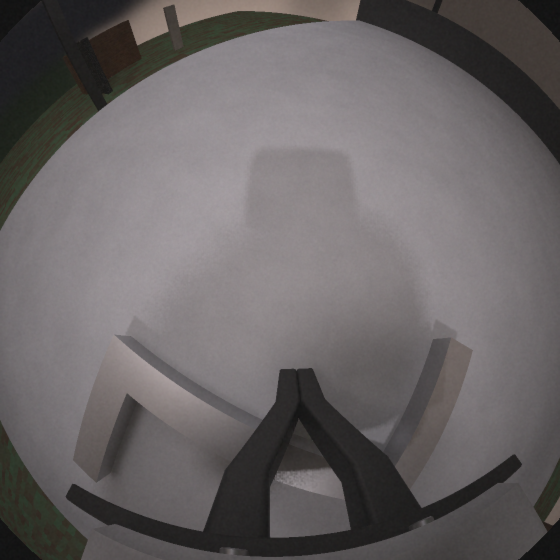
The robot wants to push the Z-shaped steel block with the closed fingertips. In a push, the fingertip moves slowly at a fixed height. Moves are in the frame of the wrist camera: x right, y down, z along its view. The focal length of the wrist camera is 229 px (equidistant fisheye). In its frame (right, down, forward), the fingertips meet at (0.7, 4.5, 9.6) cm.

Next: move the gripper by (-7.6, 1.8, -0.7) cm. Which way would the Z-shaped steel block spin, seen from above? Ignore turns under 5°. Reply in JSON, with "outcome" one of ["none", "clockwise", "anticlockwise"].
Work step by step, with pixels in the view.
The push goes from (295, 380) to (143, 404).
In the view, it goes mostly left.
The center of mass is at (259, 445).
The push's line passes above the center of mass.
Pushing left, above the center of mass, turns it counterclockwise.
Answer: {"outcome": "anticlockwise"}

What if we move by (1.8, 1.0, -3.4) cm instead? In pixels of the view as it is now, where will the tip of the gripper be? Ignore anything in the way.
(353, 439)

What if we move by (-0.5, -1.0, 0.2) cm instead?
(285, 358)

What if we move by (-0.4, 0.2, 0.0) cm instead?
(287, 384)

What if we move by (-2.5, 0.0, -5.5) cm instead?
(204, 465)
